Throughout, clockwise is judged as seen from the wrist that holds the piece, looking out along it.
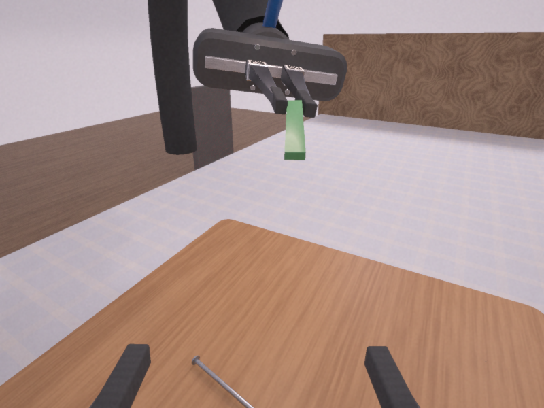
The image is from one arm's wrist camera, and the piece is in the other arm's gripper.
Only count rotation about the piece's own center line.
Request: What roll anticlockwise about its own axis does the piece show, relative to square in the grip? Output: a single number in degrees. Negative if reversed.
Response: -9
